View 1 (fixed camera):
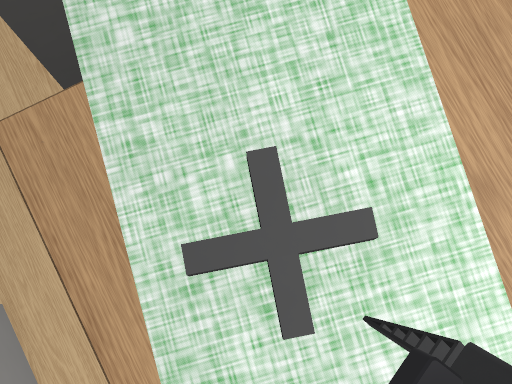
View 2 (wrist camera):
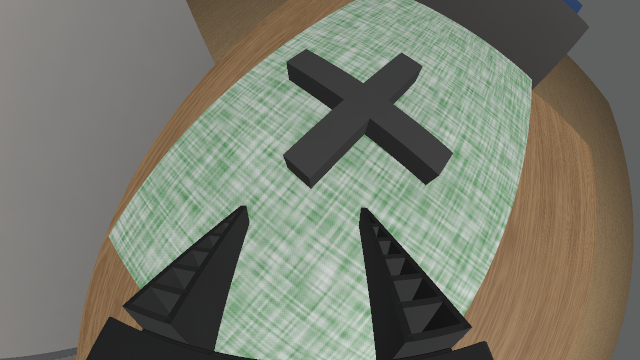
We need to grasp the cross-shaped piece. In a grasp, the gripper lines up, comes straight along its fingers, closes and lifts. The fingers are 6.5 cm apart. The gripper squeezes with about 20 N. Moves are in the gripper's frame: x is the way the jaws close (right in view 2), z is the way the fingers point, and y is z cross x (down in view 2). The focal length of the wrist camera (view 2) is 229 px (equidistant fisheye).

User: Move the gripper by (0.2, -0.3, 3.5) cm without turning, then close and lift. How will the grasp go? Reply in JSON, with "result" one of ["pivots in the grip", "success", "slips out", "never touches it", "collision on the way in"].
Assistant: {"result": "slips out"}

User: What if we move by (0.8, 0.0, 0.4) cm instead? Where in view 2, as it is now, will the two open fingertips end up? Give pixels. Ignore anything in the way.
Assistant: (262, 210) and (371, 212)

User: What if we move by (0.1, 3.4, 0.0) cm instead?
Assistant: (258, 255) and (356, 258)

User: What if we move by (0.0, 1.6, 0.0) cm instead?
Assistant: (252, 235) and (357, 237)

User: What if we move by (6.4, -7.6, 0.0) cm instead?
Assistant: (369, 77) and (483, 94)
